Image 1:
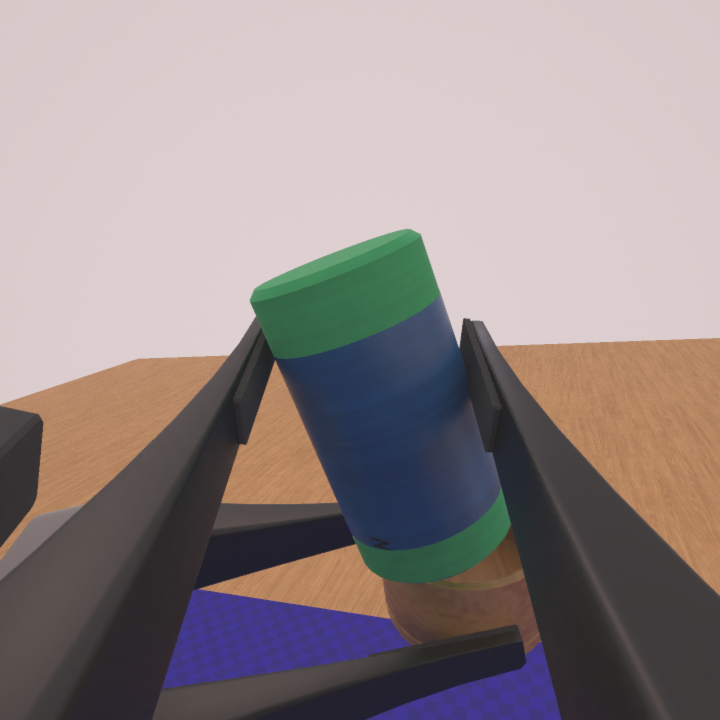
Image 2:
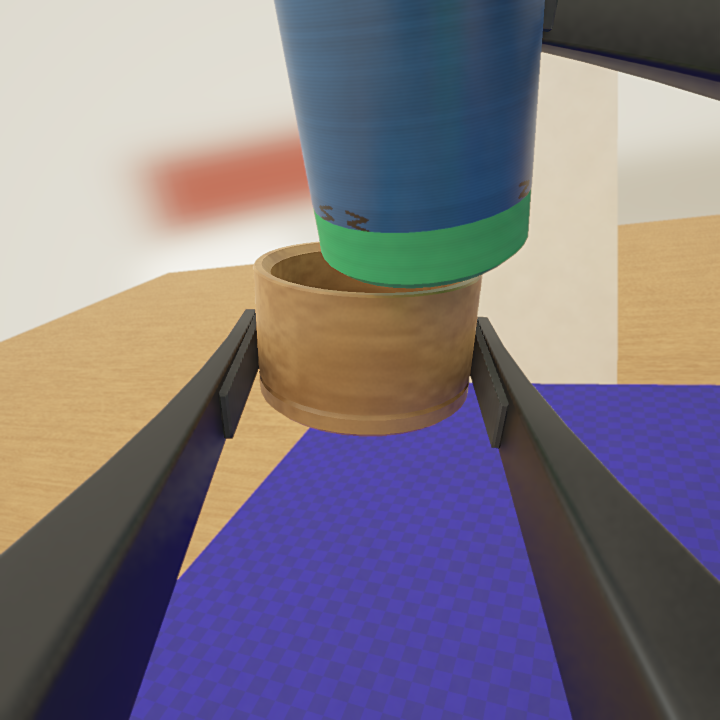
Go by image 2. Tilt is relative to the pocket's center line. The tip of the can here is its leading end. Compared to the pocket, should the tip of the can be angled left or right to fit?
Left.

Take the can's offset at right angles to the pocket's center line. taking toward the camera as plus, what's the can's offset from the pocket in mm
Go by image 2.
+9.4 mm

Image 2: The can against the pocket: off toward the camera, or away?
toward the camera

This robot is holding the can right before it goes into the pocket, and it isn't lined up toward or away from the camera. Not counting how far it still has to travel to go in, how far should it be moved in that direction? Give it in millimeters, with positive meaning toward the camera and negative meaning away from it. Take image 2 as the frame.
-9.4 mm

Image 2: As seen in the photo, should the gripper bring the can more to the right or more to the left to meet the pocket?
It should bring it more to the left.

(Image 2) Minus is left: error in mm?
12.2 mm

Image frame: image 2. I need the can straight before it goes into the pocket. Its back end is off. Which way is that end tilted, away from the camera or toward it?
Toward the camera.

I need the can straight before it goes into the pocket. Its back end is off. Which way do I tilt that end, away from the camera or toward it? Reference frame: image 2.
Away from the camera.
